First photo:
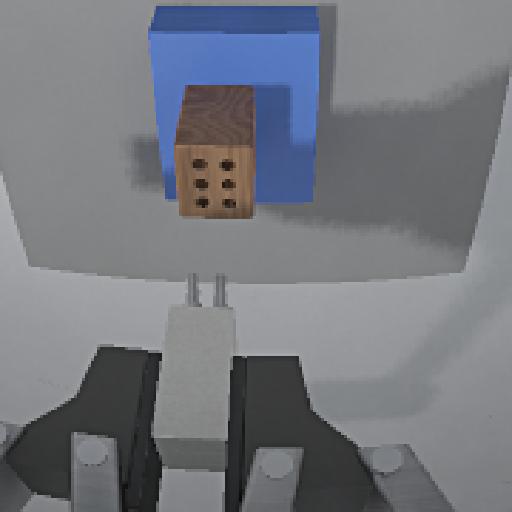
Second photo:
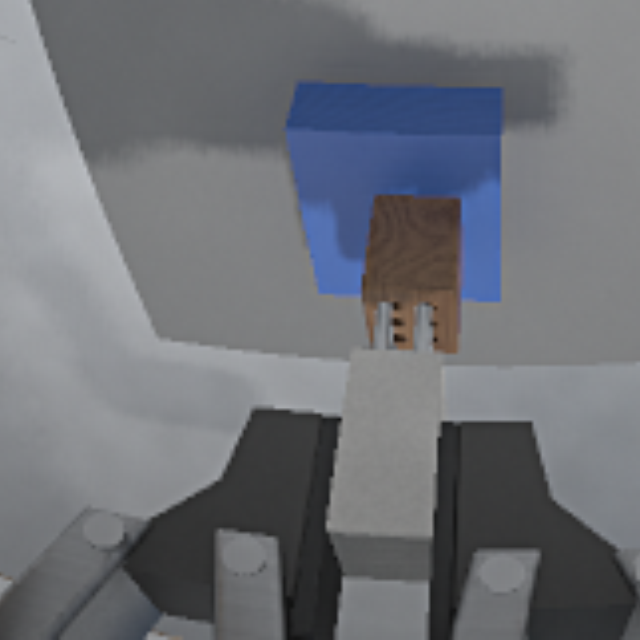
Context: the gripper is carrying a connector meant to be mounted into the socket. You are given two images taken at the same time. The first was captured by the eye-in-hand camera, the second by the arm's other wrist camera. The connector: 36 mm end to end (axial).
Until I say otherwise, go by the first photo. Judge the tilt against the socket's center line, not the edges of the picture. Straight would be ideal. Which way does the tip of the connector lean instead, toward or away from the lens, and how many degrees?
Toward the lens, 3°
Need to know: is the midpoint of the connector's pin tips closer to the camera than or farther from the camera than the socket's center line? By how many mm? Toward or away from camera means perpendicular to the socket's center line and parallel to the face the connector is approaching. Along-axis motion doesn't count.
18 mm farther
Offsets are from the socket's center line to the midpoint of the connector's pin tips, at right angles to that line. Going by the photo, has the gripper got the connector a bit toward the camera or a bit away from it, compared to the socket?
A bit away from the camera, 18 mm.
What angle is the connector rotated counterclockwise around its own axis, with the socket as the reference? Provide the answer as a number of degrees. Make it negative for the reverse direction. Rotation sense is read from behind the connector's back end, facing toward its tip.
0
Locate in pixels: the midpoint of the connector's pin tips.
(208, 291)
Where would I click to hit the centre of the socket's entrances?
(214, 185)
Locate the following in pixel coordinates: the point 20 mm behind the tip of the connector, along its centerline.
(200, 378)
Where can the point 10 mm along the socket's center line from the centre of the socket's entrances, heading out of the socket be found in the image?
(210, 222)
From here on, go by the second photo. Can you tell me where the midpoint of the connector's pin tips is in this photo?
(406, 328)
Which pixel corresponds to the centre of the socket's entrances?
(411, 324)
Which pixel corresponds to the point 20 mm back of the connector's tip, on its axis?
(394, 451)
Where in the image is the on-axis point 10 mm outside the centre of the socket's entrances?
(406, 376)
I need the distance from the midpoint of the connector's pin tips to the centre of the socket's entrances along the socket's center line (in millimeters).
12
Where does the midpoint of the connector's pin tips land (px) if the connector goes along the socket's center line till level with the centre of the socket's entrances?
(412, 260)
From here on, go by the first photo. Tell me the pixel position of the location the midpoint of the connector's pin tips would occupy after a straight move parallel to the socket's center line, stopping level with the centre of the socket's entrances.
(212, 246)
